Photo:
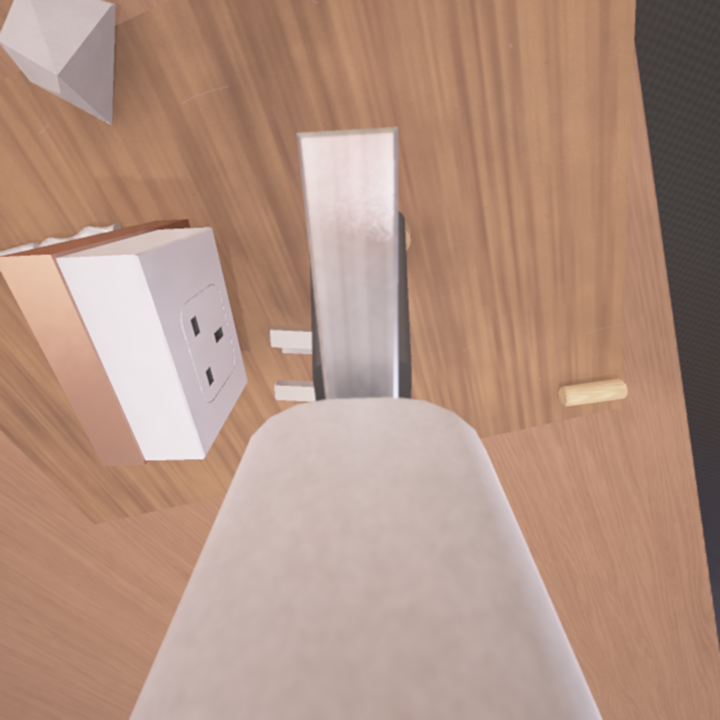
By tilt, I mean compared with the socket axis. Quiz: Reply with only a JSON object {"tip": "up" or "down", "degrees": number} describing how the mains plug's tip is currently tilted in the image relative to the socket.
{"tip": "up", "degrees": 5}
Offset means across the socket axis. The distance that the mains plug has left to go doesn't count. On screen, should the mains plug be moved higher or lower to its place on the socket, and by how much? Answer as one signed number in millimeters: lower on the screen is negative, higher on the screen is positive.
+5.1 mm
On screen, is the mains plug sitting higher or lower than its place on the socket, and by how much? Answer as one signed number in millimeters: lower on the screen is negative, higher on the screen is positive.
-5.1 mm
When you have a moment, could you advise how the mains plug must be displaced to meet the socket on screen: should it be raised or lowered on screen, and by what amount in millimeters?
Raised, 5.1 mm
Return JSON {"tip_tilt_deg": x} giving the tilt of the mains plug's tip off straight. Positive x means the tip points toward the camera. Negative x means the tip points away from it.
{"tip_tilt_deg": 2}
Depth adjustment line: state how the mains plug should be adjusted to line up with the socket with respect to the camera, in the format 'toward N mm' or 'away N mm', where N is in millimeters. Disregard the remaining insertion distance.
away 10.4 mm
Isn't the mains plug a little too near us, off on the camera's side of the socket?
Yes
